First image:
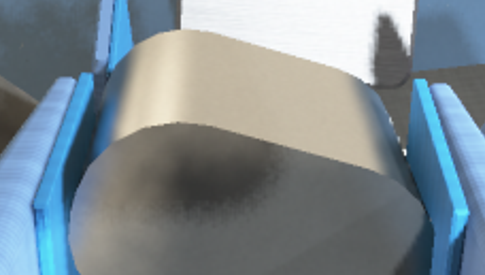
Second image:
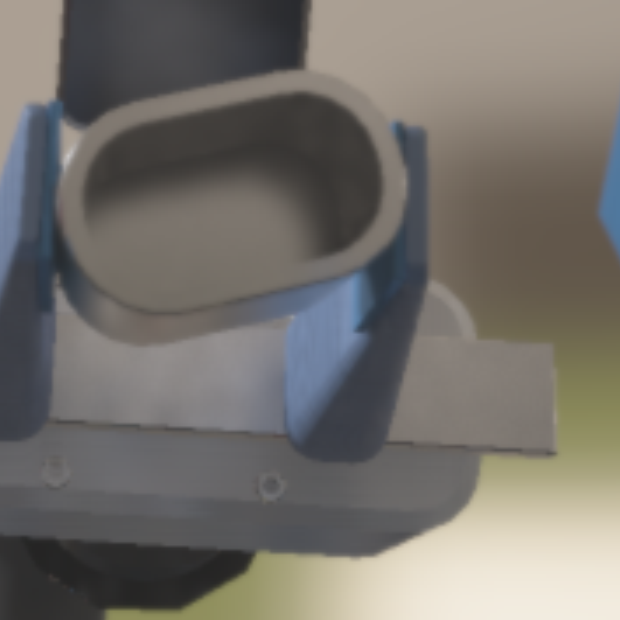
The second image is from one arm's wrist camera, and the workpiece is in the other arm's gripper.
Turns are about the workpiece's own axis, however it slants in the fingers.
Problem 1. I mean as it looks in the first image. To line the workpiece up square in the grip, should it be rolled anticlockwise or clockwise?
anticlockwise
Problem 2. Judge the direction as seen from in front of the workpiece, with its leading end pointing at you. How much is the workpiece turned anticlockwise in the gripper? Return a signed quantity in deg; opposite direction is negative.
+17
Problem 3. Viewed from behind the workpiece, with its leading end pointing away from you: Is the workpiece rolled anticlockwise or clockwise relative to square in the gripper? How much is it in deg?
clockwise, 17°
